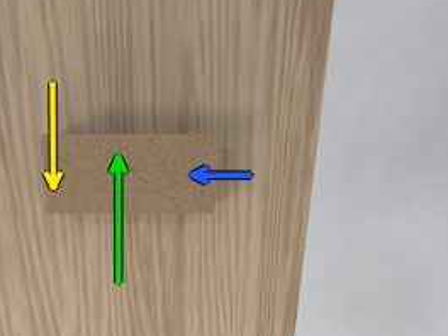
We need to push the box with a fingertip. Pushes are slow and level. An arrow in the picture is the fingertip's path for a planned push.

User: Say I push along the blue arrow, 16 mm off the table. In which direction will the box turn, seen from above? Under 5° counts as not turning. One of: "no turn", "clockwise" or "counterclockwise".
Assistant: no turn
